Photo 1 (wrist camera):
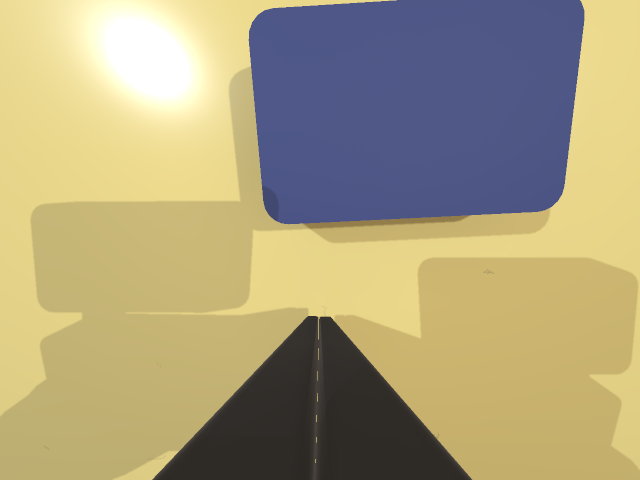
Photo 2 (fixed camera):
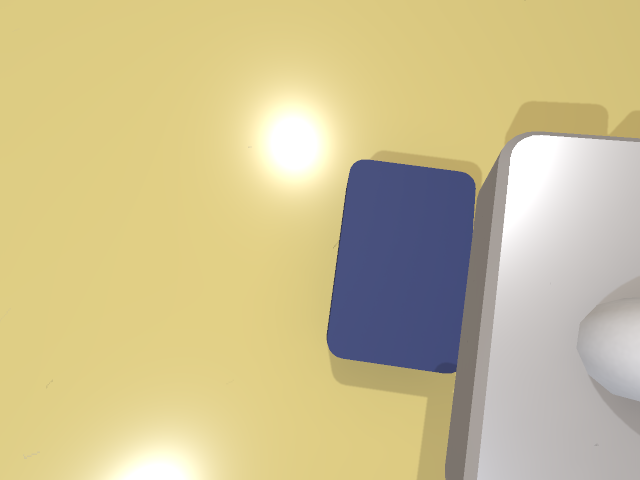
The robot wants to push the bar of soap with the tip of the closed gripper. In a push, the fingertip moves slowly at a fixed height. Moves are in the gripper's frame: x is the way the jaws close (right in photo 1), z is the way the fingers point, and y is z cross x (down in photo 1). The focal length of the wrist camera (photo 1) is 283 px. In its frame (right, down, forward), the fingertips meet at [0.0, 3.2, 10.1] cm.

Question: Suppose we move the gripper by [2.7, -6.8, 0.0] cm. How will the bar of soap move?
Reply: It slides along with almost no turn.

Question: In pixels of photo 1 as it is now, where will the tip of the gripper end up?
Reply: [407, 127]

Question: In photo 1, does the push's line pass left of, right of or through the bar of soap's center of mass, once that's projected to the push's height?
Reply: Through it

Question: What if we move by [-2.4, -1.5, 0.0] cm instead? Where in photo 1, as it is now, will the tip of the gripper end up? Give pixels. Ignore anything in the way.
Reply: [250, 288]

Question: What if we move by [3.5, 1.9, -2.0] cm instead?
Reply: [432, 422]

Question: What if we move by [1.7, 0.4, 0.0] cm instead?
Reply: [365, 338]

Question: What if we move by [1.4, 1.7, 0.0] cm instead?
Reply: [356, 371]
